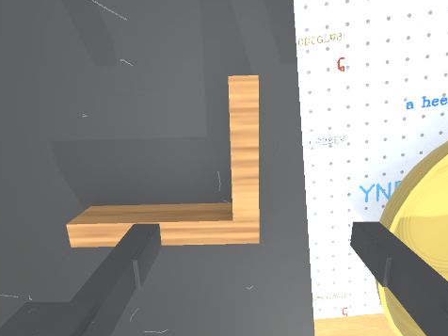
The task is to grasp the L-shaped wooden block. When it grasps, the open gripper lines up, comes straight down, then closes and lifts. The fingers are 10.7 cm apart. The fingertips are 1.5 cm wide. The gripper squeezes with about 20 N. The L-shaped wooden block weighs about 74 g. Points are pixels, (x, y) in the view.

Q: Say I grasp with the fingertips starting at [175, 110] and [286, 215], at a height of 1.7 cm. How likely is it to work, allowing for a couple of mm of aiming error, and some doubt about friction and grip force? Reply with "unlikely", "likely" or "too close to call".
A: likely
